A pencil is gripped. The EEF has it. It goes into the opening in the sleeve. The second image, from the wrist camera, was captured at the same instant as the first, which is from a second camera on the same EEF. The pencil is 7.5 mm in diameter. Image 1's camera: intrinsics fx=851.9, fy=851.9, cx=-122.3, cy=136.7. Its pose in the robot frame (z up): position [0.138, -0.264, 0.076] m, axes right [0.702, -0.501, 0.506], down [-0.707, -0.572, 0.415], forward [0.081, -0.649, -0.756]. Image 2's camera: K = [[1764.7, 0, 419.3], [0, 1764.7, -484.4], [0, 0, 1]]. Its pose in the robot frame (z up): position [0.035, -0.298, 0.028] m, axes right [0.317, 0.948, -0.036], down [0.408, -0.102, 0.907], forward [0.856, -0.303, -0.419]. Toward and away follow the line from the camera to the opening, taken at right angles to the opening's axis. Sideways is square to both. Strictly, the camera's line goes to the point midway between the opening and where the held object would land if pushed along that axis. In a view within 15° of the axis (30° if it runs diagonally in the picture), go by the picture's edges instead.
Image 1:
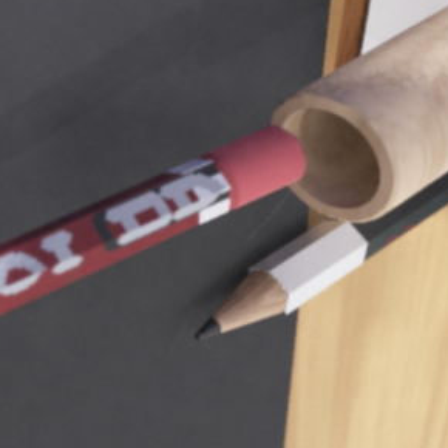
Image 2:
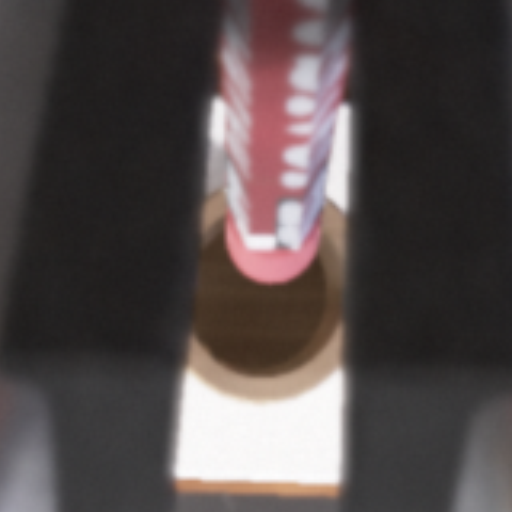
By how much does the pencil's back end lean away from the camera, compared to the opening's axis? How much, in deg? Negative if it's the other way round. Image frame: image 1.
7
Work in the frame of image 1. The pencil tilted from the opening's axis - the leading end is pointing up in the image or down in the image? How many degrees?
down, 6°
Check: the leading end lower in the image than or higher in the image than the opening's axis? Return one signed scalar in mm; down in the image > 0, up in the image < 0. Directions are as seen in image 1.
-3
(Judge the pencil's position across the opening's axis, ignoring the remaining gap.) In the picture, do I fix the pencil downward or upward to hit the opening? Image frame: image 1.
Fix it downward in the picture.
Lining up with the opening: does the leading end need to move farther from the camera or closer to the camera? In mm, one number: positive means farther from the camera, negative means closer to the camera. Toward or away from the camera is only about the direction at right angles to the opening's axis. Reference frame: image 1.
-2
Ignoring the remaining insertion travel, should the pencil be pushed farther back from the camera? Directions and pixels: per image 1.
No.
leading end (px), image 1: (288, 150)
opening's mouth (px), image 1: (327, 159)
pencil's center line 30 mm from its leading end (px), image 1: (82, 241)
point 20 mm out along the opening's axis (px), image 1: (211, 231)
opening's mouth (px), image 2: (265, 287)
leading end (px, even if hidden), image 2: (273, 236)
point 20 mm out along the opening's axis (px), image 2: (272, 282)
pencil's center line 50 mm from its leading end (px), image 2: (284, 58)
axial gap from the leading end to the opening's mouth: 2 mm
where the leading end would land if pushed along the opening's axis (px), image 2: (272, 237)
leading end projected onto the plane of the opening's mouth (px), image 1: (299, 143)
